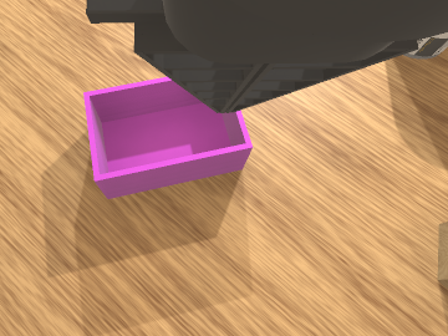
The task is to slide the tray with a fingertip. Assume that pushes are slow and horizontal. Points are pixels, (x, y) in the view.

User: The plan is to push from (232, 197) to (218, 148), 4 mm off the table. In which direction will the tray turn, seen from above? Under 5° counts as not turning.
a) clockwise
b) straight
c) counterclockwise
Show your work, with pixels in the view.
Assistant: In the view, it goes mostly up.
The center of mass is at (166, 135). Projected to the push's height, it's at (167, 142).
The push's line passes right of the center of mass.
Pushing up, right of the center of mass, turns it counterclockwise.
Answer: c
